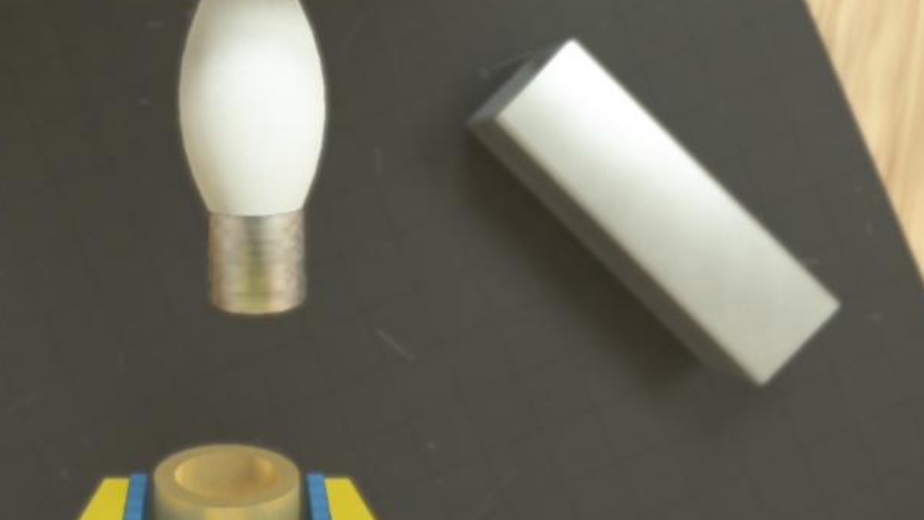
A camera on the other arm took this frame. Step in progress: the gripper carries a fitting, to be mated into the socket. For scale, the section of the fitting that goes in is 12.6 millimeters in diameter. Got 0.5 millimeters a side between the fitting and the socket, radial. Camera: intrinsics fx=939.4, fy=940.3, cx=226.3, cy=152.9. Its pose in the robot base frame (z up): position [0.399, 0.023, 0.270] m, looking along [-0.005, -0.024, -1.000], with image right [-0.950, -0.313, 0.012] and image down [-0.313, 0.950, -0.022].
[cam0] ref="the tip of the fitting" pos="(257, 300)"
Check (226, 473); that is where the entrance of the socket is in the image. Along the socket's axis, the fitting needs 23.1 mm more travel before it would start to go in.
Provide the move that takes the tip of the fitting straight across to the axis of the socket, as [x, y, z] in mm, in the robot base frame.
[3.8, 1.3, 0.7]
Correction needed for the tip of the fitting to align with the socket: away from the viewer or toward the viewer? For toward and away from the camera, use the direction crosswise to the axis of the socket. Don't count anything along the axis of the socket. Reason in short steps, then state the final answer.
Tip at (257, 300), socket at (226, 473)
Gap along the axis ≈ 23.1 mm
Pushed straight in, it lands at (257, 471)
Its miss has a component of 2.8 px away from the viewer
Scale that way ≈ 3.27 px/mm
Offset = 2.8 / 3.27 = 0.9 mm
Final answer: toward
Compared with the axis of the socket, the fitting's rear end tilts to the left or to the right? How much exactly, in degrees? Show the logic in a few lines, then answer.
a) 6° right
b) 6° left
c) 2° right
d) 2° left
Tip at (257, 300)
30 mm back along its center line: (250, 69)
If it were straight, that would be at (258, 69)
The difference has a component of 7.6 px to the left
At about 7.88 px/mm, that's 7.6 / 7.88 = 1.0 mm
Its rear end leans asin(1.0 / 30) = 2° that way, so its tip points to the right
Final answer: d
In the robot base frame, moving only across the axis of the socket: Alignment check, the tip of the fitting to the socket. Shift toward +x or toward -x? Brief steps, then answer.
Move to the right ≈ -4.0 mm, along [-0.95, -0.31, 0.03]
Move away from the viewer ≈ -0.9 mm, along [0.01, -0.12, -0.99]
x: -4.0 × -0.95 + -0.9 × 0.01 = 3.8 mm
Final answer: +x
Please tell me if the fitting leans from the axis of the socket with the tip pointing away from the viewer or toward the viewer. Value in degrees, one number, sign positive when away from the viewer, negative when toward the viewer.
1
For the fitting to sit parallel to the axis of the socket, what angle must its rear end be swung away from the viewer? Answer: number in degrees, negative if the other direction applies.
1
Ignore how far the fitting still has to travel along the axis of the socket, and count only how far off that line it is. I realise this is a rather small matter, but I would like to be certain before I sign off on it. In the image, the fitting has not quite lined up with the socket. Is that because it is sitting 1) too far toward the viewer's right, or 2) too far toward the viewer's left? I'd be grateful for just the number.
1
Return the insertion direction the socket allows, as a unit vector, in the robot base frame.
[-0.31, 0.94, -0.11]
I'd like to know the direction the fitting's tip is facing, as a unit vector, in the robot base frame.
[-0.34, 0.93, -0.14]
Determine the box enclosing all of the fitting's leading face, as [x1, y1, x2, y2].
[212, 288, 303, 313]
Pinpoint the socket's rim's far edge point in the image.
(227, 452)
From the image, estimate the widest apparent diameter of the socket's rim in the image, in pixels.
103 px
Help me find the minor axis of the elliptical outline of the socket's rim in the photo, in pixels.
45 px
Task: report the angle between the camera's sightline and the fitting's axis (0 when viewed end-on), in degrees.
74°
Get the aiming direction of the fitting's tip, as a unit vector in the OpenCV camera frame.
[0.03, 0.99, 0.12]
